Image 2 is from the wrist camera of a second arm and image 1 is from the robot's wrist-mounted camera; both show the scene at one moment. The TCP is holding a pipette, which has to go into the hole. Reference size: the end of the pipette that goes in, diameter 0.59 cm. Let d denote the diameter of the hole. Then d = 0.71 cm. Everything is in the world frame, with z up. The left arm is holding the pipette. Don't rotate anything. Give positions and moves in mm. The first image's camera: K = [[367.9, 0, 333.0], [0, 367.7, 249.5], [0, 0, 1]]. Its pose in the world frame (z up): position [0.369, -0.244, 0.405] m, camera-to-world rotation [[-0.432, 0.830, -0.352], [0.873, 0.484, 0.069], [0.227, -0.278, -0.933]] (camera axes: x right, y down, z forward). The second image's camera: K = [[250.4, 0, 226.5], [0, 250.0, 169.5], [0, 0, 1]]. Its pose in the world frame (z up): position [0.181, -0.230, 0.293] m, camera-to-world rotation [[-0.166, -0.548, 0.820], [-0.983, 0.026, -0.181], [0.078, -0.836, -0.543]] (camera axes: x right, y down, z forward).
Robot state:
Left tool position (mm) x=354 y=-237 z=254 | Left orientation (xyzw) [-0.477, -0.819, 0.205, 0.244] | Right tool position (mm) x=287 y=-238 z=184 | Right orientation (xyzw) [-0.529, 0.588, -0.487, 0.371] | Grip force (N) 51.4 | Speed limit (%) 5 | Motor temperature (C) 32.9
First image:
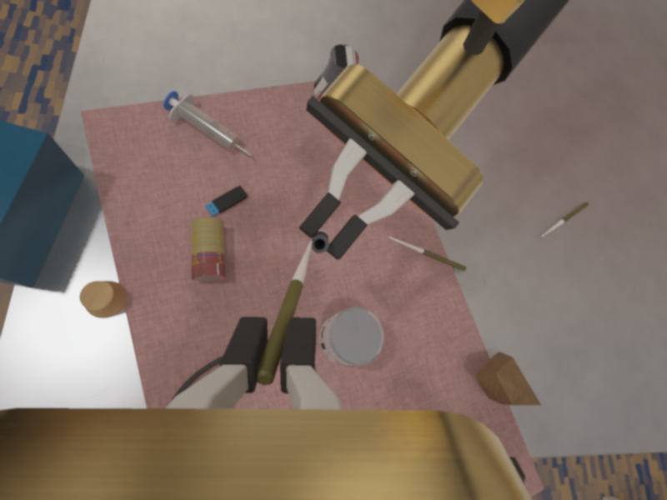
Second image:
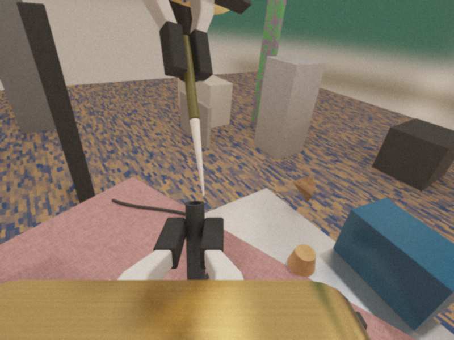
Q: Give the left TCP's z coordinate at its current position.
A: 254 mm
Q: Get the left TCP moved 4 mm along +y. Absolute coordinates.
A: x=354 y=-233 z=254
